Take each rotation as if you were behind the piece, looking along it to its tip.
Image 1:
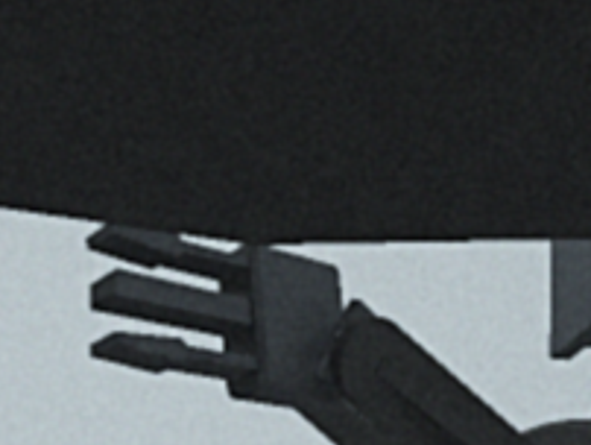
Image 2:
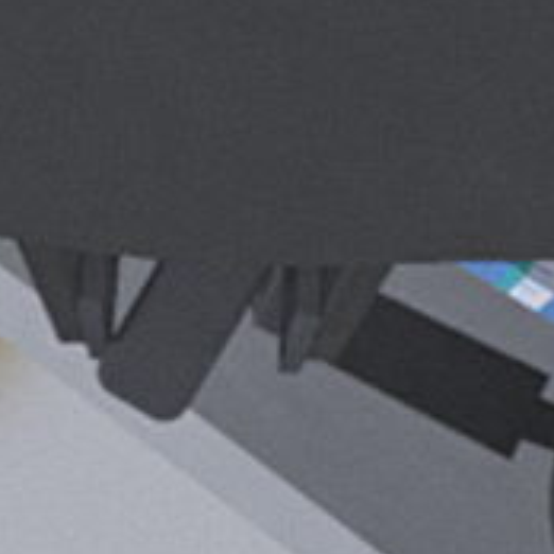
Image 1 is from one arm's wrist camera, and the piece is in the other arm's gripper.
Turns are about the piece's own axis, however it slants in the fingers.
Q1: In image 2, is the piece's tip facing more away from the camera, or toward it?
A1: Away

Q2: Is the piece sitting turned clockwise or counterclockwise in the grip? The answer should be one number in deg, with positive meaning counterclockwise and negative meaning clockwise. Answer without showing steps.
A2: -27
